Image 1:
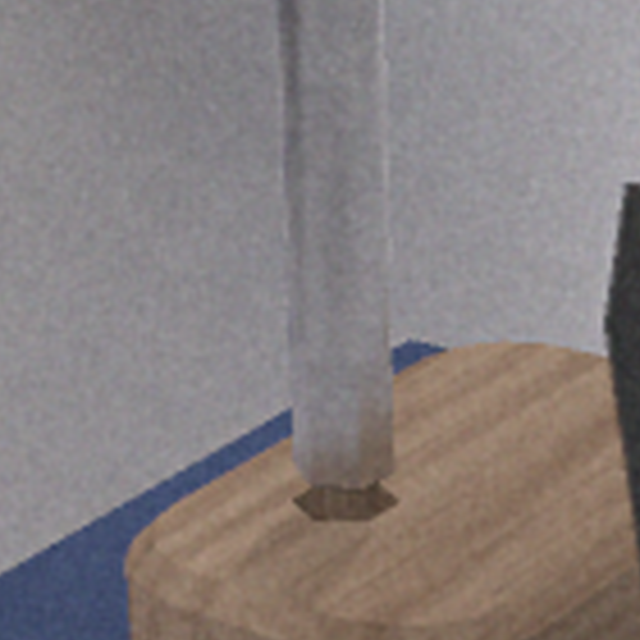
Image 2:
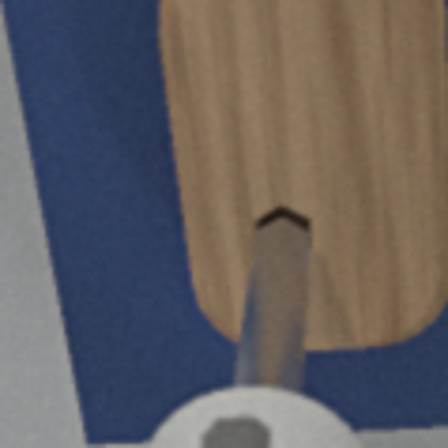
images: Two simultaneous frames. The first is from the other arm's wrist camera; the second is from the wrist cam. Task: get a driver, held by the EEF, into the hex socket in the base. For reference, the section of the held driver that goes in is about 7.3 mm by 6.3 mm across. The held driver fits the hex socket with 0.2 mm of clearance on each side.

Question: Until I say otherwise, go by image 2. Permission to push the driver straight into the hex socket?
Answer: No. Roll the driver 6 degrees counterclockwise, as seen from its rear end. Then slide it straight in.
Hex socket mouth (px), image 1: (345, 501)
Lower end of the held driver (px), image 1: (344, 474)
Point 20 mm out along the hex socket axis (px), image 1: (337, 240)
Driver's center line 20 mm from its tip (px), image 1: (336, 213)
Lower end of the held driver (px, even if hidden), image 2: (282, 244)
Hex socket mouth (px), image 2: (283, 235)
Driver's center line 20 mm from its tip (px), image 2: (273, 327)
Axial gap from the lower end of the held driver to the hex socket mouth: 2.1 mm
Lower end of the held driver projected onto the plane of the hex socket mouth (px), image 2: (283, 235)
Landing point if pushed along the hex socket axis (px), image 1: (345, 501)
